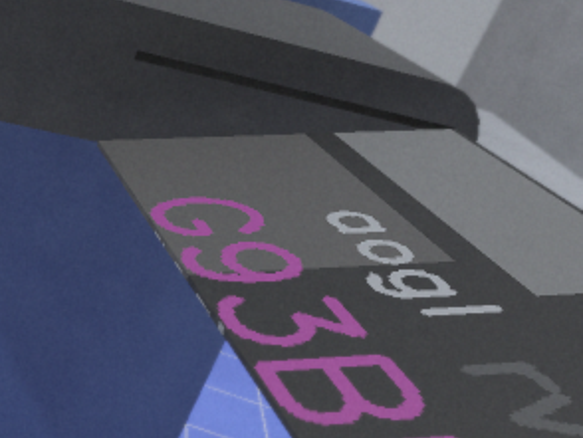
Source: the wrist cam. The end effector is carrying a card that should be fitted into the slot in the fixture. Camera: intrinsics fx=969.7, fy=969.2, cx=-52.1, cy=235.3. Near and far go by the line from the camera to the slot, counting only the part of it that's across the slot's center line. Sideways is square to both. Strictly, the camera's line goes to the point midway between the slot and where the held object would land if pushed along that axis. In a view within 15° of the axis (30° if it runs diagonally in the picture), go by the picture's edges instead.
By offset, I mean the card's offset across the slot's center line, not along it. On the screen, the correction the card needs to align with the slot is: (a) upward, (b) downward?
(a) upward
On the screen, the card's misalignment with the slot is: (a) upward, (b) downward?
(b) downward
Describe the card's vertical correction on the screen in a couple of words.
Move it up
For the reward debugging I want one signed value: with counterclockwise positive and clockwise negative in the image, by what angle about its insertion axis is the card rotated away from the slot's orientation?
14.6°
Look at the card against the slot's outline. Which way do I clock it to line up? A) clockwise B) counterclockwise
A
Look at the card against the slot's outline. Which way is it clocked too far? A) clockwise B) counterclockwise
B
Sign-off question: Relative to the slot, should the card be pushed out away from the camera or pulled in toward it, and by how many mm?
Out away from the camera, 2.3 mm
